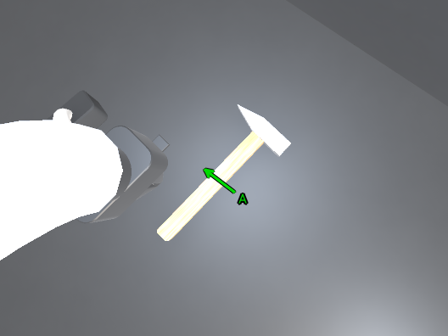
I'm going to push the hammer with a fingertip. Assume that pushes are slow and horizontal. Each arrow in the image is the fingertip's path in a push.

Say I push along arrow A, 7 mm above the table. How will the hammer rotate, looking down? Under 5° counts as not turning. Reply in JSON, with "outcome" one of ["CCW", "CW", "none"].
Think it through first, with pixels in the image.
The push goes from (234, 191) to (205, 169).
In the image, it goes mostly left.
The center of mass is at (259, 138).
The push's line passes below the center of mass.
Pushing left, below the center of mass, turns it clockwise.
Answer: {"outcome": "CW"}
